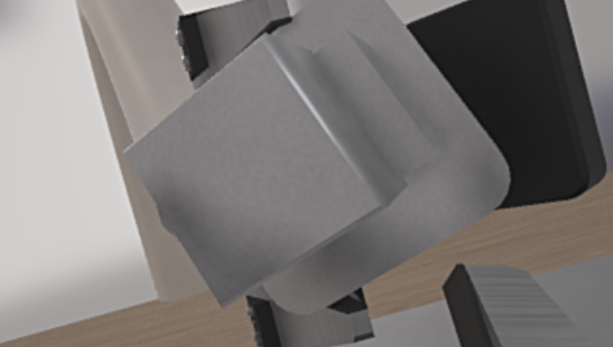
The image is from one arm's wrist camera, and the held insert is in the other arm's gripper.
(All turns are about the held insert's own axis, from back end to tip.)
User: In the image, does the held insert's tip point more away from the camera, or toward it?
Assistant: toward
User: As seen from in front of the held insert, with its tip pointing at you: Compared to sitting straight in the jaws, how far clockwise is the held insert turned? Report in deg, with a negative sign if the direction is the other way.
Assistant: -20
